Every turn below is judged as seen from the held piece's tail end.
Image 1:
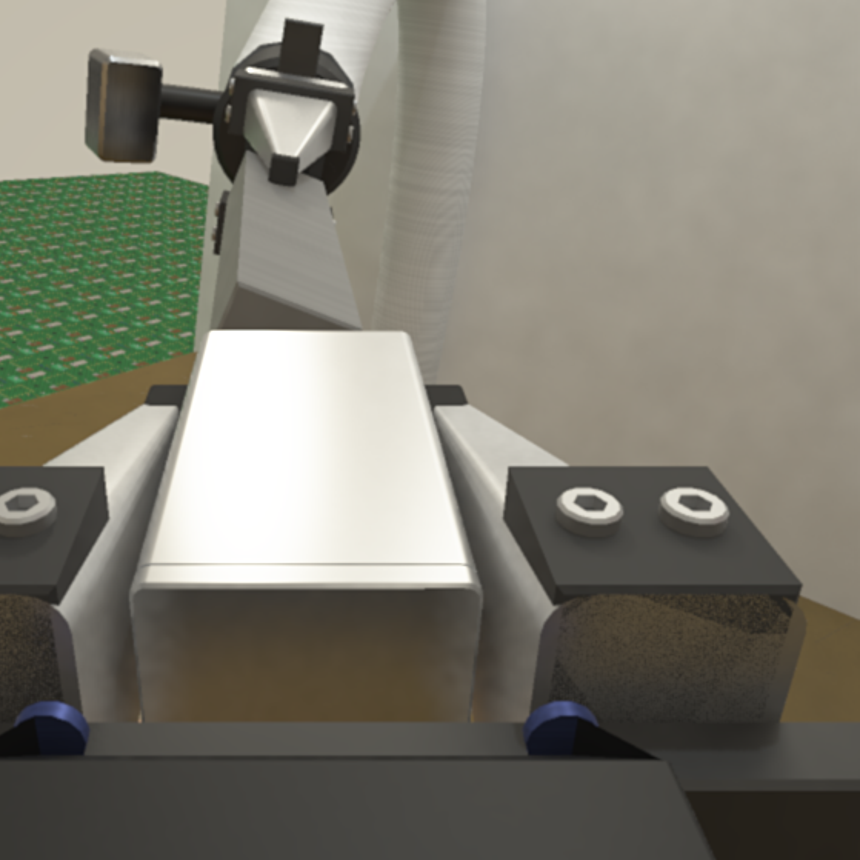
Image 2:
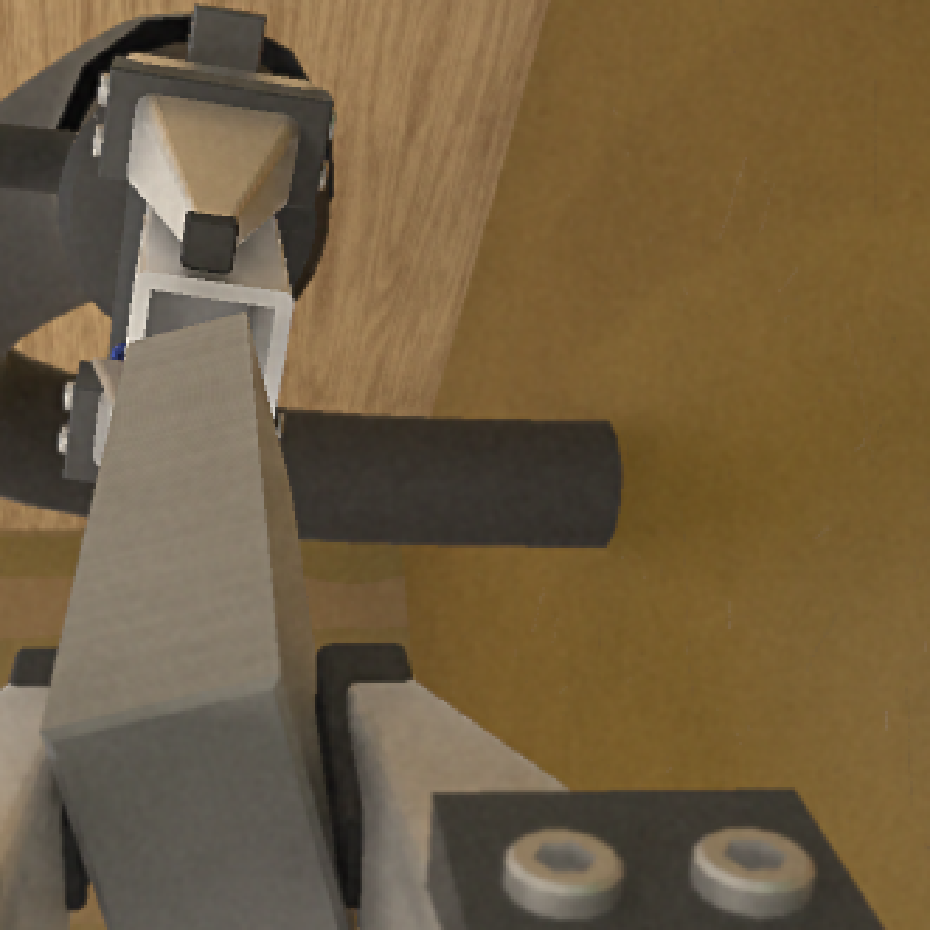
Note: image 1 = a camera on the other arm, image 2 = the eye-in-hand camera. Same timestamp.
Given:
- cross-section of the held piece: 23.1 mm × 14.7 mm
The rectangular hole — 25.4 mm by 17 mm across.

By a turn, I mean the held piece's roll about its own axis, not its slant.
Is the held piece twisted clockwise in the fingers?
no

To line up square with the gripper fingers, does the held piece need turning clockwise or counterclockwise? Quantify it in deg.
clockwise, 14.1°
